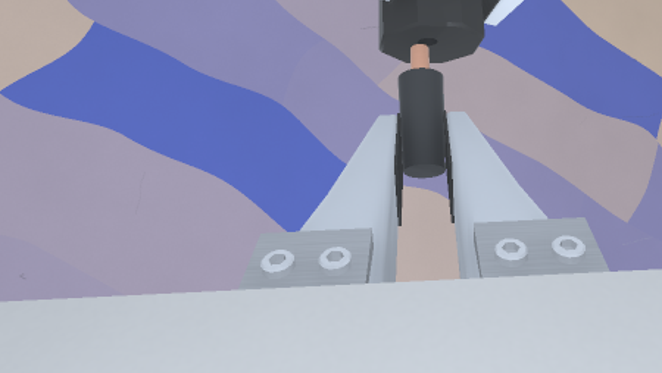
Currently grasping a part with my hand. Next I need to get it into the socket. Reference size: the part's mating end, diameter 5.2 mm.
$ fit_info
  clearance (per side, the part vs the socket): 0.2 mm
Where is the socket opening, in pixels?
(427, 41)

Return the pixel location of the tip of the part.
(419, 48)

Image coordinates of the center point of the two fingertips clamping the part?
(423, 138)

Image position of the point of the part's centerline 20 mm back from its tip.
(422, 114)

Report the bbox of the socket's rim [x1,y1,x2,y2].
[417, 37, 437, 45]

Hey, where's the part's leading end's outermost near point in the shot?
(419, 43)

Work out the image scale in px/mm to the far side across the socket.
1.4

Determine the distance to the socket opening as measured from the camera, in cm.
16.5 cm

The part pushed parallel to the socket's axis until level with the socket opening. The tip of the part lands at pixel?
(419, 42)

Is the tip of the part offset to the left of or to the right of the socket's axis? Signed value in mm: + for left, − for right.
2

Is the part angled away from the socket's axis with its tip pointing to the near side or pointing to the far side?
Far side
